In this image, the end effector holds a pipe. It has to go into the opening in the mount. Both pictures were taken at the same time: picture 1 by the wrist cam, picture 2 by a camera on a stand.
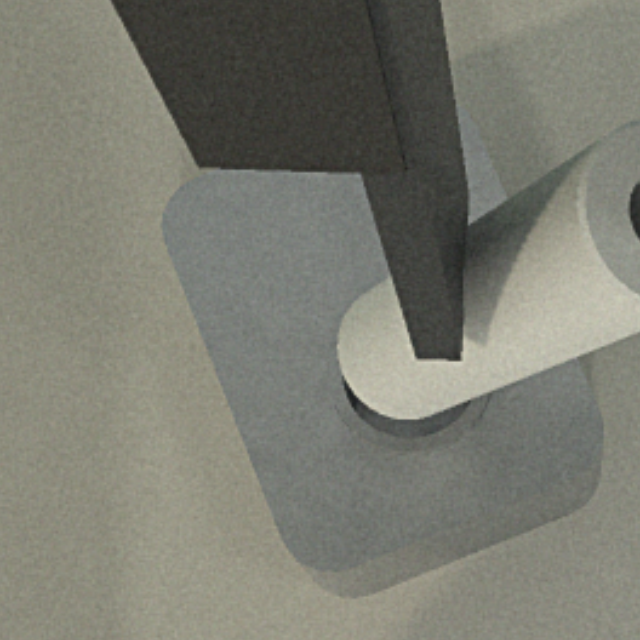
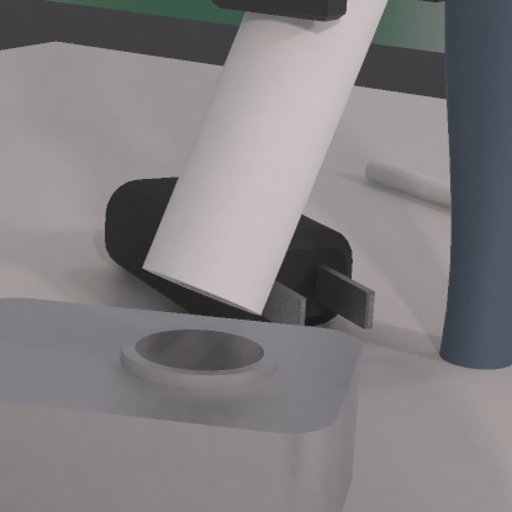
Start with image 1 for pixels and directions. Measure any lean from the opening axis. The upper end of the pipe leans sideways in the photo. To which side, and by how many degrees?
Right, 22°
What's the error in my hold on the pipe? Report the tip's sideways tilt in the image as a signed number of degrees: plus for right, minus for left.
-22°
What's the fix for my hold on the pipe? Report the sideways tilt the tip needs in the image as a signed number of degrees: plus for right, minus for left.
22°
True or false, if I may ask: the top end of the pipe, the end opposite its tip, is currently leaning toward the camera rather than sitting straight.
True
